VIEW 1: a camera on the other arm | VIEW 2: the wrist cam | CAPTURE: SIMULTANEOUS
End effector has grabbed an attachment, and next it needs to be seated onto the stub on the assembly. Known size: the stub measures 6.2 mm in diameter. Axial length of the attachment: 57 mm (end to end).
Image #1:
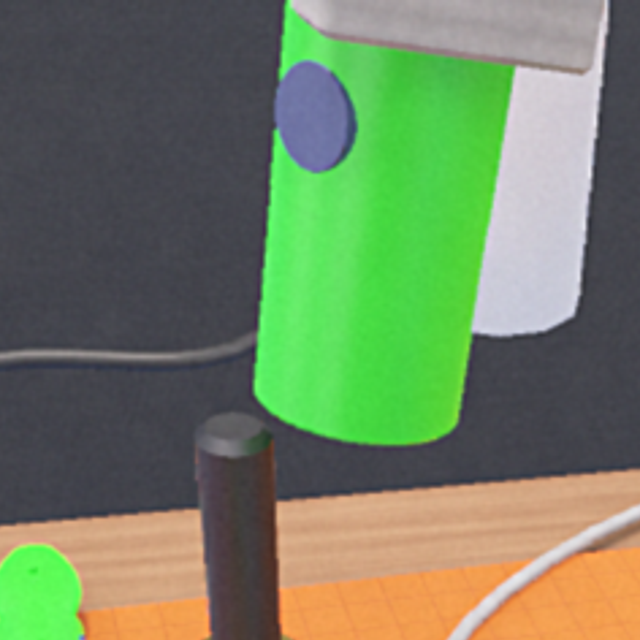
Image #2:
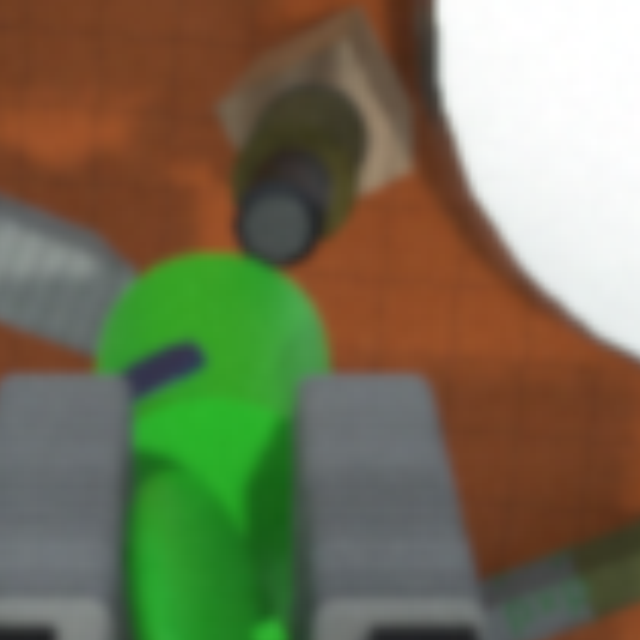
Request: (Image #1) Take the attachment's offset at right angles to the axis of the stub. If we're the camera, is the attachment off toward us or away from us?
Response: toward us
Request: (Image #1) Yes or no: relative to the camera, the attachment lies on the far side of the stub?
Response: No
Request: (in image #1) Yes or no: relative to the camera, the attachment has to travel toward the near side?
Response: No
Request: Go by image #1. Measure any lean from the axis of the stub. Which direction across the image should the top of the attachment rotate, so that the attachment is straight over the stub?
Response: Left
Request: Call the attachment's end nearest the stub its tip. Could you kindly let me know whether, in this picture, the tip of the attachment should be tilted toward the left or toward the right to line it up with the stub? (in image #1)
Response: The tip should be tilted toward the right.
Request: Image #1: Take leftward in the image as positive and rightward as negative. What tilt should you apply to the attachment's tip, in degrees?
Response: -7°
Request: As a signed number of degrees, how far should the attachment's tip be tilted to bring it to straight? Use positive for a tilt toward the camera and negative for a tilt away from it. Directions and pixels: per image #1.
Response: -7°
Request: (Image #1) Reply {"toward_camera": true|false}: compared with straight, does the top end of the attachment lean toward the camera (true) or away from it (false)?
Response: {"toward_camera": false}
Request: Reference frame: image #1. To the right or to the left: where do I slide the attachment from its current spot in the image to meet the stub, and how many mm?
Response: To the left, 9.6 mm
